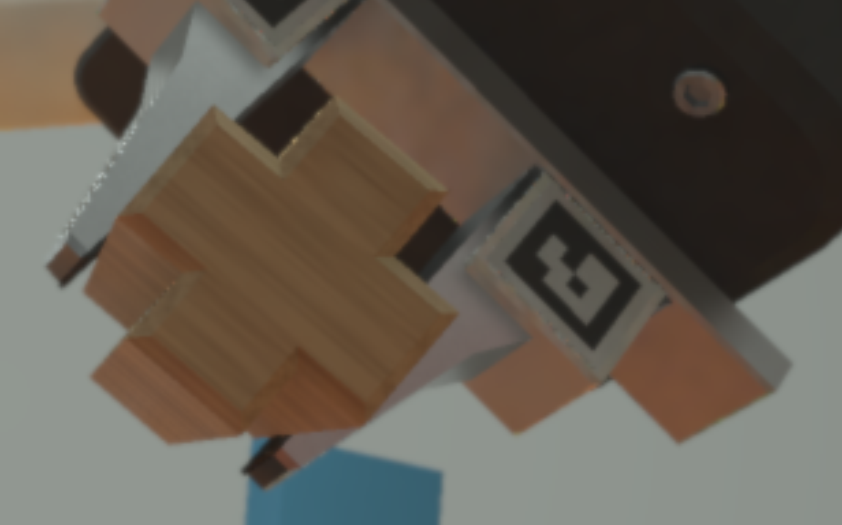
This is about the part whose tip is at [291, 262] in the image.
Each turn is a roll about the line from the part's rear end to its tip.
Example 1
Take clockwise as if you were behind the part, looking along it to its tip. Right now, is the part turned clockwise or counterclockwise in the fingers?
clockwise
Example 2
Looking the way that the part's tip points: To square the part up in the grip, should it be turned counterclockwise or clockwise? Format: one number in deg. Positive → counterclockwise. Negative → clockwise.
+5.2
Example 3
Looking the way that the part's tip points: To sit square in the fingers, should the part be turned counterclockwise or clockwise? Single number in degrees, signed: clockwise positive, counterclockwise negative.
-5.2
